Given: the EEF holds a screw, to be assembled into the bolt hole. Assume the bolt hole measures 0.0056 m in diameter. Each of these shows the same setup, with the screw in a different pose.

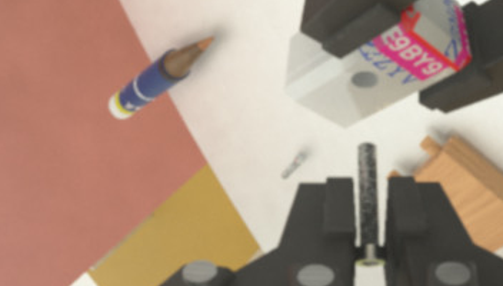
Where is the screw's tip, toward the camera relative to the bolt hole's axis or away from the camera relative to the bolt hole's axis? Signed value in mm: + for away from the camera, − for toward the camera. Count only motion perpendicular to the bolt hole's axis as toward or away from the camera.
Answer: 9.3
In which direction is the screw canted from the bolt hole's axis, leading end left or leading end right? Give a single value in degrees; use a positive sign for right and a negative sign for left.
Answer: -1
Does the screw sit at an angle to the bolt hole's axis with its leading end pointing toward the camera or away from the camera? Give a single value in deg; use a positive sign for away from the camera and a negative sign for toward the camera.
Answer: -1
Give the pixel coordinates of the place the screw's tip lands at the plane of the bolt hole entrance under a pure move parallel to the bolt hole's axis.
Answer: (366, 106)

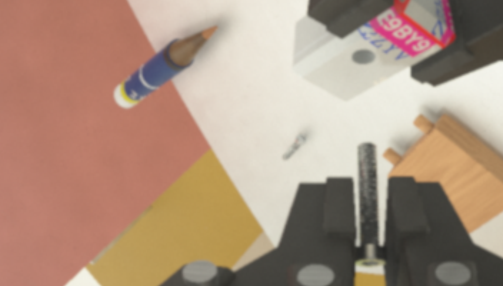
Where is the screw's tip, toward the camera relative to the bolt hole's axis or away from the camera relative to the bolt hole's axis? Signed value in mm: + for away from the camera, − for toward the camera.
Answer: 0.0
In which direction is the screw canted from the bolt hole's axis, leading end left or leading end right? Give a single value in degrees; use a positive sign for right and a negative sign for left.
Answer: 0
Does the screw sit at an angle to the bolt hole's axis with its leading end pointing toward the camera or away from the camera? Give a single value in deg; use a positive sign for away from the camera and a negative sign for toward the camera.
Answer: 0
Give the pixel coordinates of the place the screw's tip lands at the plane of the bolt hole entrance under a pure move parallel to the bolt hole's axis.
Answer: (363, 57)
